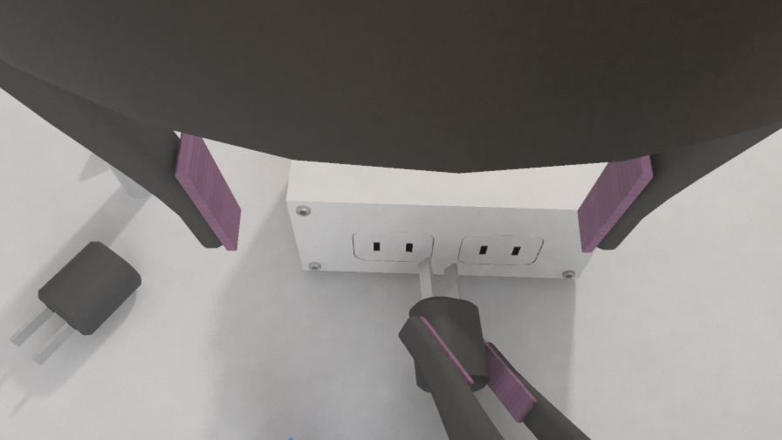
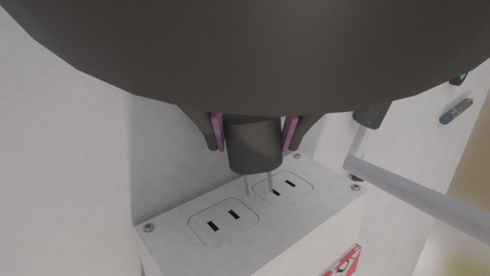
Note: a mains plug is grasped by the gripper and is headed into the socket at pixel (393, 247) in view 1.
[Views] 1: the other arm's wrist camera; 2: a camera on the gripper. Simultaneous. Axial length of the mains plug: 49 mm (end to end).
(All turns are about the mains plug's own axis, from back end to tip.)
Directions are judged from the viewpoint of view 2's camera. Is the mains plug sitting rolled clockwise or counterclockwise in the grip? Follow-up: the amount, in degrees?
7 degrees counterclockwise
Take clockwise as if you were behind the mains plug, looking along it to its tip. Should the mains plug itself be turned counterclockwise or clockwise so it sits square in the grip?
clockwise
